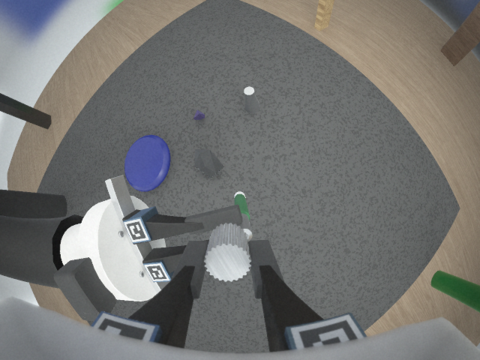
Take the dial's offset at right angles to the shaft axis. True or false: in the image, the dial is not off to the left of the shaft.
False
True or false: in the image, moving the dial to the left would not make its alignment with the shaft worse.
False
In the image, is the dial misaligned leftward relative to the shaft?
Yes
